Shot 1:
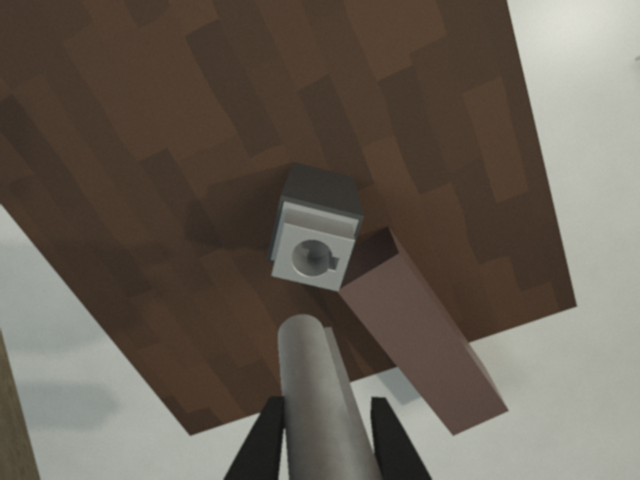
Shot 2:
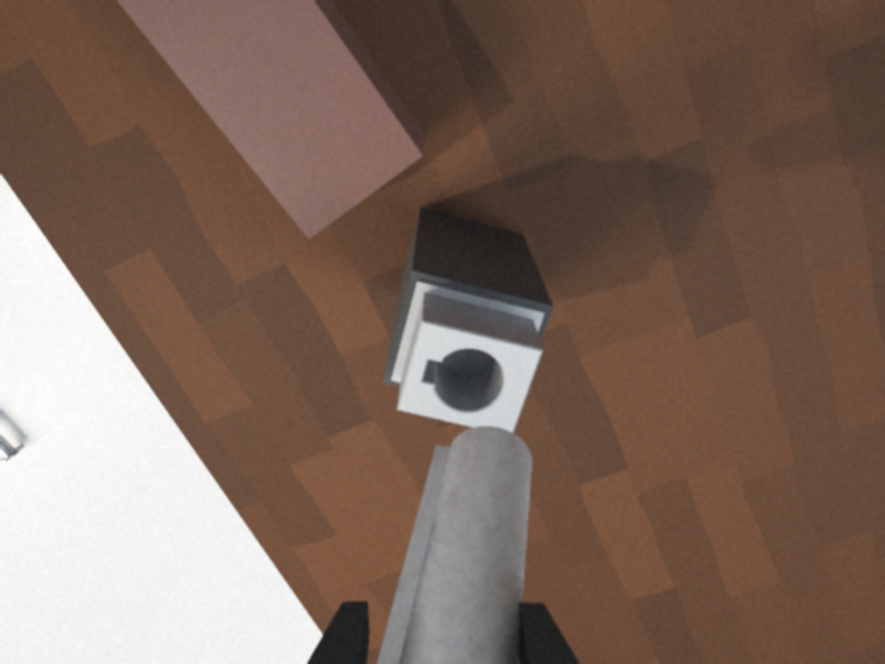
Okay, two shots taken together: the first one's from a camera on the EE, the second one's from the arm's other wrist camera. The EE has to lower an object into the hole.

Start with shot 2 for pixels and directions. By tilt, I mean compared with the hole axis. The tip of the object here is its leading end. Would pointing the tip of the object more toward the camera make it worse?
Yes

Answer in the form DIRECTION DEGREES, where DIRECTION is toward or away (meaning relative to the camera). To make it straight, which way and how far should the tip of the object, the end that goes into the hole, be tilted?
away 4.9

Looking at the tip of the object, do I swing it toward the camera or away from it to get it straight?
Away

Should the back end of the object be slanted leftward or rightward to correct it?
It should be slanted rightward.

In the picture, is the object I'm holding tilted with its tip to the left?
No

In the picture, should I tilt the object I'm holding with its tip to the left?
Yes

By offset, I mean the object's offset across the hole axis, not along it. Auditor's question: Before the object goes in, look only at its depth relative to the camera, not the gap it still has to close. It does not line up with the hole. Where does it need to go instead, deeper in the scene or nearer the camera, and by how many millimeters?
Deeper in the scene, 5 mm

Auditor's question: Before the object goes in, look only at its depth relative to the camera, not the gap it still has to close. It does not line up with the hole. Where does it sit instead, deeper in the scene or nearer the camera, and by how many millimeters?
Nearer the camera, 5 mm

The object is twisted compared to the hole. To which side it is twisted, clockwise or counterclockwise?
Counterclockwise

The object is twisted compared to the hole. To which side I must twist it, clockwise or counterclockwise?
Clockwise

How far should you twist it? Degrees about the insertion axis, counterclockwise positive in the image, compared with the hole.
-15.0

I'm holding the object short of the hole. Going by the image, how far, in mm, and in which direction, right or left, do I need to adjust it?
2 mm, left
